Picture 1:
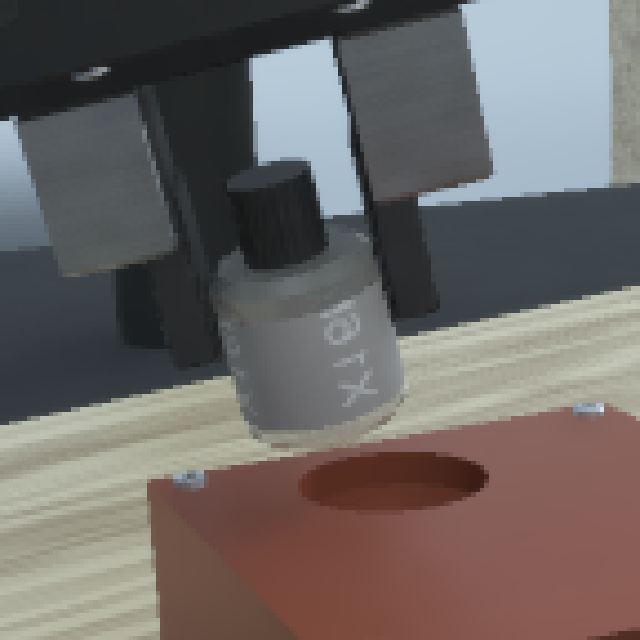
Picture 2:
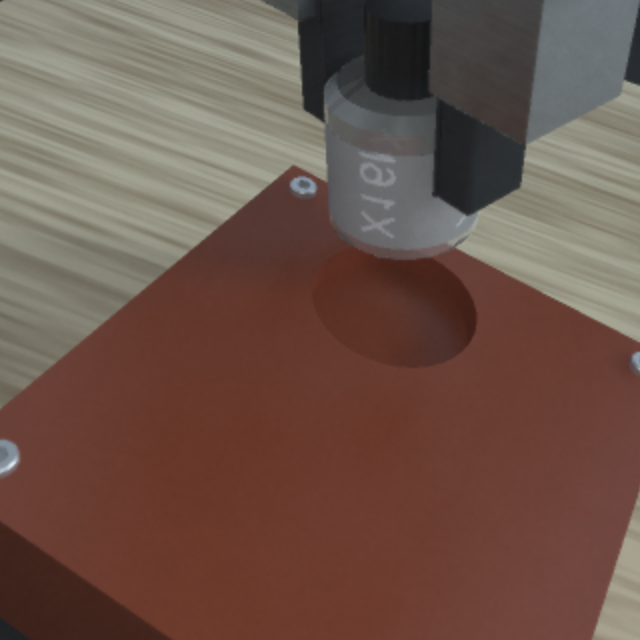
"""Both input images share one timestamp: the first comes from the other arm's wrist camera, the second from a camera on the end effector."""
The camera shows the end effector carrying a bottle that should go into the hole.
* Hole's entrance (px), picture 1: (392, 480)
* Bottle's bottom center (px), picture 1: (329, 417)
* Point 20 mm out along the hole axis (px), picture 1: (385, 347)
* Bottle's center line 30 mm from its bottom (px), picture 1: (281, 230)
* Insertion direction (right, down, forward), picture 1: [0.08, 0.96, 0.27]
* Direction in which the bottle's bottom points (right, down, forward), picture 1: [0.25, 0.89, 0.39]
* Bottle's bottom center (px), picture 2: (403, 220)
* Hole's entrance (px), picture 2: (395, 301)
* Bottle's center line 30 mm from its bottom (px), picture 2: (406, 58)
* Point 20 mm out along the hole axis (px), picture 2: (425, 209)
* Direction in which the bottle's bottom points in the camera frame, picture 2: [0.00, 0.78, 0.63]
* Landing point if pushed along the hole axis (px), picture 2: (392, 255)
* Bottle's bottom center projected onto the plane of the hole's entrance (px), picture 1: (332, 468)
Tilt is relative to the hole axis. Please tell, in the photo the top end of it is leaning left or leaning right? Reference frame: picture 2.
left
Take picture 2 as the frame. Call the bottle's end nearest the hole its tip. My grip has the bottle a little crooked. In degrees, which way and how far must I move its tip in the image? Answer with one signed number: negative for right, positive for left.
13°
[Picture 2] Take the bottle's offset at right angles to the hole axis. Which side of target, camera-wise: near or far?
Far.
